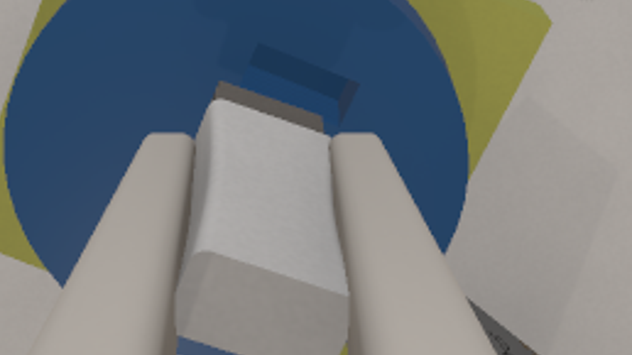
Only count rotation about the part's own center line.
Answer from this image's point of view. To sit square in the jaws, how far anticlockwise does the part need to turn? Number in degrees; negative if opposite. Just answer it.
21
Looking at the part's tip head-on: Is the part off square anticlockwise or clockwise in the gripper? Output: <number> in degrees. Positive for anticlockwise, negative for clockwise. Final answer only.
21
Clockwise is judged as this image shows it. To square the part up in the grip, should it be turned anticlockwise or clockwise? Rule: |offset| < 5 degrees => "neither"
Anticlockwise
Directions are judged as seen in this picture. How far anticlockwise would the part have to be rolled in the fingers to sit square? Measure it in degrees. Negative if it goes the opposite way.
21
